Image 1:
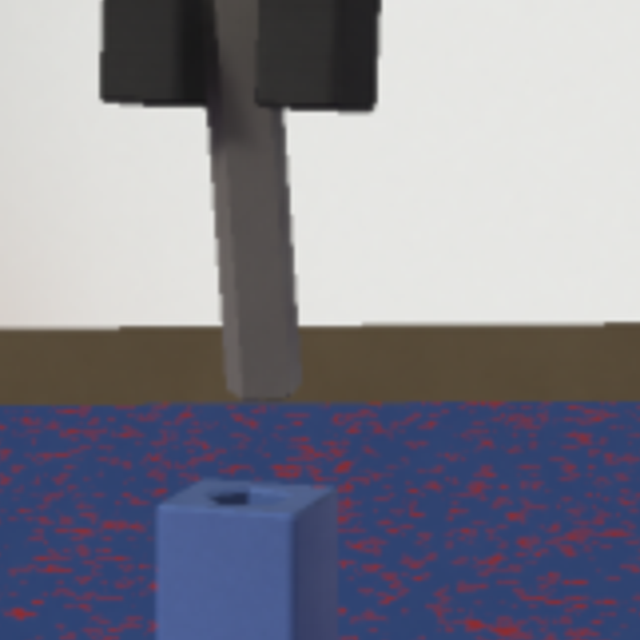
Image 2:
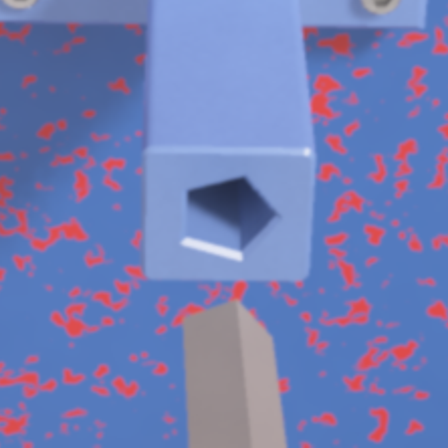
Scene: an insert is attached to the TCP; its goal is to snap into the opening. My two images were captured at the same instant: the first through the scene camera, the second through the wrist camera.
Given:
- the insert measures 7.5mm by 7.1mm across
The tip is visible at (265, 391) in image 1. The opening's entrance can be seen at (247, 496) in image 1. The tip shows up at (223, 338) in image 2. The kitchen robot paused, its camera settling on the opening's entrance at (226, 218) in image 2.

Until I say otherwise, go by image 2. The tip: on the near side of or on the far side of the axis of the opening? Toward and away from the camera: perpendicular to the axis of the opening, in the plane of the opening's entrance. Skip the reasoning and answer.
far side
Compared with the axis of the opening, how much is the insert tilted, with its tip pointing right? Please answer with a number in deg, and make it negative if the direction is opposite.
-2
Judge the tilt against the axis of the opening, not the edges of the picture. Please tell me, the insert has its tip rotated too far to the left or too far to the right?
Too far to the left.
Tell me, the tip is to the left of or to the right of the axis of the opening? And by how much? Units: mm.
left, 1 mm
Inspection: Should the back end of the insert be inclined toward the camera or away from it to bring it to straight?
The back end should be inclined 7° away from the camera.
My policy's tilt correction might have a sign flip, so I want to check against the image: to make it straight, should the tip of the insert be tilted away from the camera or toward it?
The tip should be tilted toward the camera.
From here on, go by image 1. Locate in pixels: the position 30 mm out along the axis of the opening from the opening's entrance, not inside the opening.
(249, 190)
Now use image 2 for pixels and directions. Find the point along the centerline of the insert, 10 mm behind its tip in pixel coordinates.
(230, 421)
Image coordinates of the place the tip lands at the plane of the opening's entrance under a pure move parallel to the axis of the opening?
(221, 255)
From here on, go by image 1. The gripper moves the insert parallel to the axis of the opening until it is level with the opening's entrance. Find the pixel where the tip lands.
(264, 488)
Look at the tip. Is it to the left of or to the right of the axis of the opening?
right
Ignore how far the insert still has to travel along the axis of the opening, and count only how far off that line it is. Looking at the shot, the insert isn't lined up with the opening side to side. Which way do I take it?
Left
